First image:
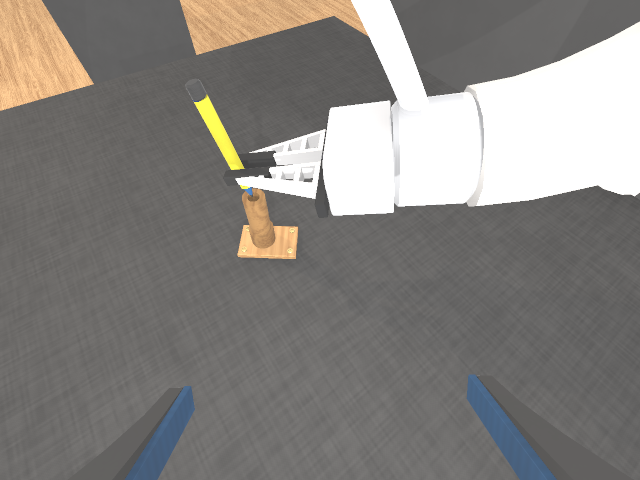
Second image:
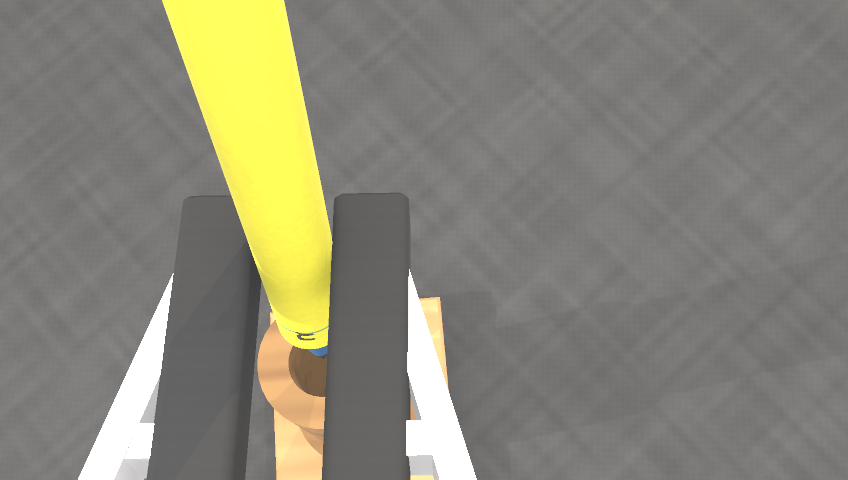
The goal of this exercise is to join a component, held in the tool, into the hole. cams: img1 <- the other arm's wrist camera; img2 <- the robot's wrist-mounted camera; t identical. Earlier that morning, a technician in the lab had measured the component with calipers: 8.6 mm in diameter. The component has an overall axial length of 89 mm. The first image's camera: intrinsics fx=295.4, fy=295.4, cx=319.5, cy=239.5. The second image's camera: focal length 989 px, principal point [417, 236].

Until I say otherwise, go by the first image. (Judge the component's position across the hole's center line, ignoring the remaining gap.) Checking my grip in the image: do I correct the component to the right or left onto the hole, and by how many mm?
Right, 0.7 mm
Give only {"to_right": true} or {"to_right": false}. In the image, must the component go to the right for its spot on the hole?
{"to_right": true}
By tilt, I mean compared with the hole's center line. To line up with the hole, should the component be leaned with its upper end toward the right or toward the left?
Its upper end should be leaned toward the right.
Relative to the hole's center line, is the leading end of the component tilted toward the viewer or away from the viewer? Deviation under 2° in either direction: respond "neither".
Toward
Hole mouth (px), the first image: [253, 197]
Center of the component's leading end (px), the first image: [252, 196]
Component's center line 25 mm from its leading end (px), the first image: [239, 172]
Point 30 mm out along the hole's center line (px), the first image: [246, 168]
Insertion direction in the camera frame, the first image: [-0.02, 0.54, 0.84]
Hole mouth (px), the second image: [323, 361]
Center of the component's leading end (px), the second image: [322, 356]
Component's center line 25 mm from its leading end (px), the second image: [299, 270]
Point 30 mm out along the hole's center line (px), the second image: [281, 313]
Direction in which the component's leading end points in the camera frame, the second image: [0.02, 0.49, 0.87]
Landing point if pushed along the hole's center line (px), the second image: [323, 356]
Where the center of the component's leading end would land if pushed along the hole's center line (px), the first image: [252, 196]
